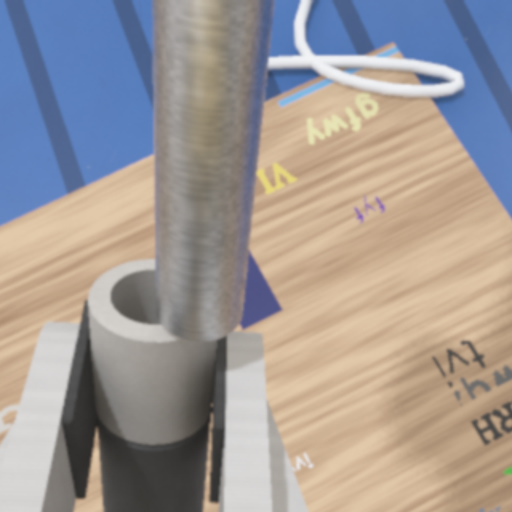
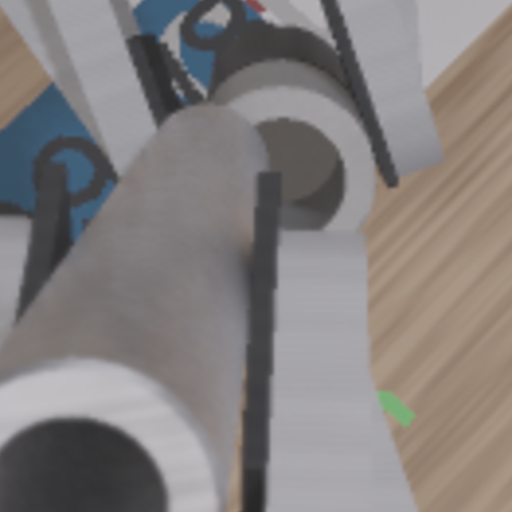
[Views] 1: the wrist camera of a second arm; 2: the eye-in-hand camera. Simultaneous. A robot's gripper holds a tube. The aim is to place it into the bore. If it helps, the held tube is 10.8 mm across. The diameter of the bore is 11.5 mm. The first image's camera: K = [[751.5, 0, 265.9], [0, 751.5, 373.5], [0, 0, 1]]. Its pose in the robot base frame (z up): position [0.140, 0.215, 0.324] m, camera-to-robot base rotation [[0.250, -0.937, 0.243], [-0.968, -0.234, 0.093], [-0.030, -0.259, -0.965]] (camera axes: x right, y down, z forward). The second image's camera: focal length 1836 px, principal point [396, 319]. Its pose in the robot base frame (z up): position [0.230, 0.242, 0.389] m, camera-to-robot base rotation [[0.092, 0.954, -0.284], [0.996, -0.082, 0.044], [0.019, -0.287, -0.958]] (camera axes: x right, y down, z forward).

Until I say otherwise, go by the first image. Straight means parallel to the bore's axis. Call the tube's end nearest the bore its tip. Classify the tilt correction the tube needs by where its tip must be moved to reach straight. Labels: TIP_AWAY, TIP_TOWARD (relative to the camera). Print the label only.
TIP_TOWARD

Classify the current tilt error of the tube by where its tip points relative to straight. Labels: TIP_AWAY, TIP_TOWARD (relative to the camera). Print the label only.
TIP_AWAY

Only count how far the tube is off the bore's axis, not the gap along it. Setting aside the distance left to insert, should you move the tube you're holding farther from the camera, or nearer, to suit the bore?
Farther

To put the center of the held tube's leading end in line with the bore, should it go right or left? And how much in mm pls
Left, 5.6 mm

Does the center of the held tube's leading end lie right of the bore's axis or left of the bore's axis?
Right
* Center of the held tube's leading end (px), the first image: [199, 310]
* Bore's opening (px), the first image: [155, 296]
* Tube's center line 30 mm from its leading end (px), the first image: [209, 80]
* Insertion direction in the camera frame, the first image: [-0.11, 0.72, 0.69]
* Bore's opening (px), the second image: [283, 180]
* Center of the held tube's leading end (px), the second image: [207, 164]
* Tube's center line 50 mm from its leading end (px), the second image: [170, 260]
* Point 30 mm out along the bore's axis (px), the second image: [285, 257]
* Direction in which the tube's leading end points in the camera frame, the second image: [-0.05, -0.20, 0.98]
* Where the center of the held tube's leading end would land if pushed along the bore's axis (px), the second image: [208, 161]
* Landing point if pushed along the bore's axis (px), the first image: [198, 318]

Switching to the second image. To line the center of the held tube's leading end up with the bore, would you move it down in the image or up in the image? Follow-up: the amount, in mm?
Down, 1.8 mm

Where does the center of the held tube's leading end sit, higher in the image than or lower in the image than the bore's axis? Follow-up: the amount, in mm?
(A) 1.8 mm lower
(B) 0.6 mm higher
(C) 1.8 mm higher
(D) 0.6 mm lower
C

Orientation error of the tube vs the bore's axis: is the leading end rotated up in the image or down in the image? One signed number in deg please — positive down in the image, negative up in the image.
4

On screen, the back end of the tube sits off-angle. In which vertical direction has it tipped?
Up
